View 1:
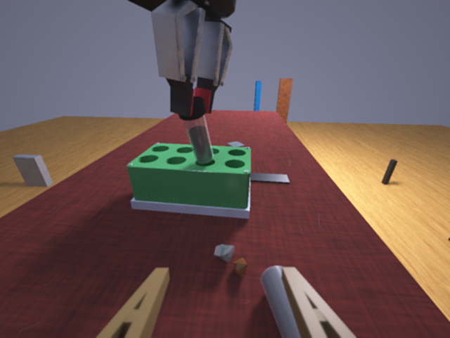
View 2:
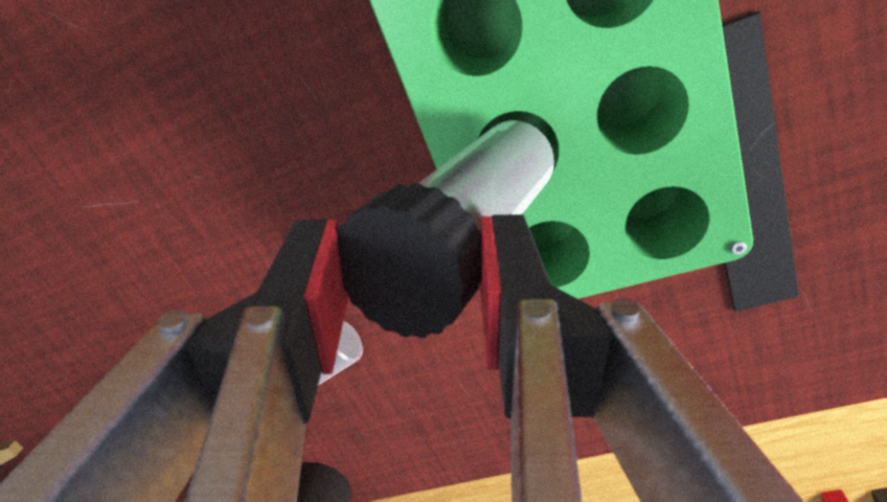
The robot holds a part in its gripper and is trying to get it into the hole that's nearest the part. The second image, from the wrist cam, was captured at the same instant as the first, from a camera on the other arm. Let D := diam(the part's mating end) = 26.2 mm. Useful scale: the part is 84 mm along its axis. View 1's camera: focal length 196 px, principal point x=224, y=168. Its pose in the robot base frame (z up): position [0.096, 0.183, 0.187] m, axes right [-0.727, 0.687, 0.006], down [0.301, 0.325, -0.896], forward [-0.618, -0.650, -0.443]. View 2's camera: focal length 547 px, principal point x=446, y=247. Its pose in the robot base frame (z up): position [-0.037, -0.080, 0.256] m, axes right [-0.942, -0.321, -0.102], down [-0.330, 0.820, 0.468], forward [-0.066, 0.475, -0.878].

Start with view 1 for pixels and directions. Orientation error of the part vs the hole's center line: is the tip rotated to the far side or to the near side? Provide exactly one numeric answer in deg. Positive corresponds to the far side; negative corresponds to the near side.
16
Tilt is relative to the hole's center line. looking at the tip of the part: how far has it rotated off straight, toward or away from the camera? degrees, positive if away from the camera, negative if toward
+16°
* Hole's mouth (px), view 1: x=204, y=162
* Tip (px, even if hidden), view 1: x=204, y=158
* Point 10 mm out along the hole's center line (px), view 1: x=204, y=155
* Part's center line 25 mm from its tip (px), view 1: x=200, y=143
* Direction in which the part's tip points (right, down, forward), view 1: [0.14, 0.72, 0.68]
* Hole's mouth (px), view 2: x=516, y=152
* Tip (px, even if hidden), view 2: x=516, y=158
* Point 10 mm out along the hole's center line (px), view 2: x=517, y=162
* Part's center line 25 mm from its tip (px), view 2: x=490, y=183
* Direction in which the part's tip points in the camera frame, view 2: [0.42, -0.44, 0.80]
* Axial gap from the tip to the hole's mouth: 6.2 mm
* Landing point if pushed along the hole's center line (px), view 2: x=516, y=152
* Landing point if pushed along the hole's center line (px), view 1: x=204, y=162
